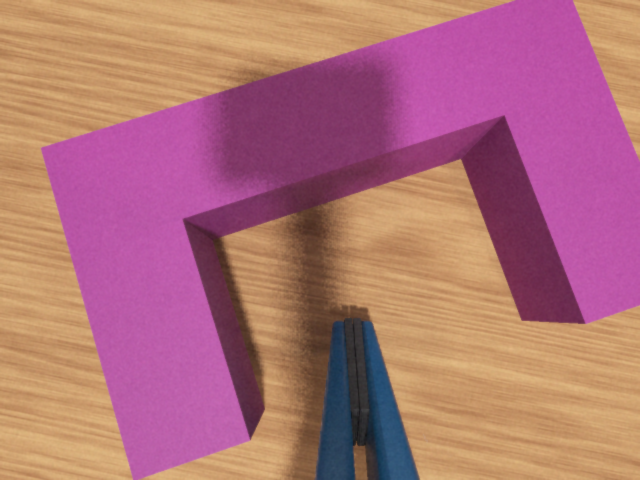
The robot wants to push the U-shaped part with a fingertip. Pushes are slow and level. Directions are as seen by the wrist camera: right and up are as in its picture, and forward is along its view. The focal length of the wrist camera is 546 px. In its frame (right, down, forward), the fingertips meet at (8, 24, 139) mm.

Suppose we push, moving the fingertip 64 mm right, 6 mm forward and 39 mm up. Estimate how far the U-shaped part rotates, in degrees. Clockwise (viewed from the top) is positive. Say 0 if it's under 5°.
-15

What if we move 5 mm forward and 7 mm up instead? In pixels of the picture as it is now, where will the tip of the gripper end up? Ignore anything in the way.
(350, 304)
